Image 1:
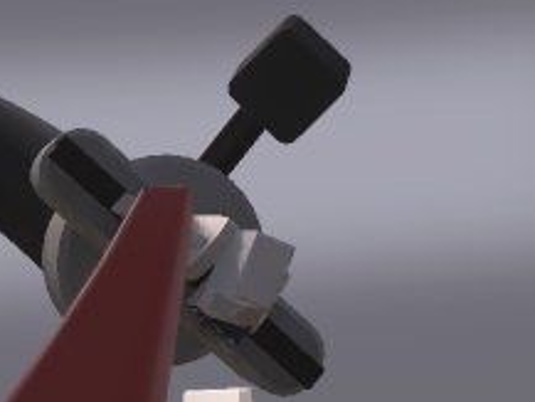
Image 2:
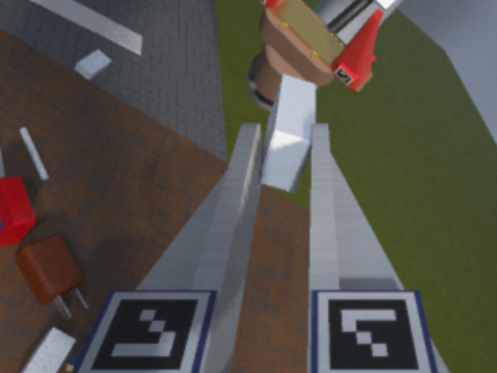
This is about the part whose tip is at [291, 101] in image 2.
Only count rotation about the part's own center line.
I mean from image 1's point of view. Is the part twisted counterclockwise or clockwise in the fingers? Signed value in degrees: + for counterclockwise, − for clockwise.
+19

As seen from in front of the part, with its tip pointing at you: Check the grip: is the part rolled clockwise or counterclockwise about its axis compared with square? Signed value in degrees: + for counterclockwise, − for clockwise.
+19
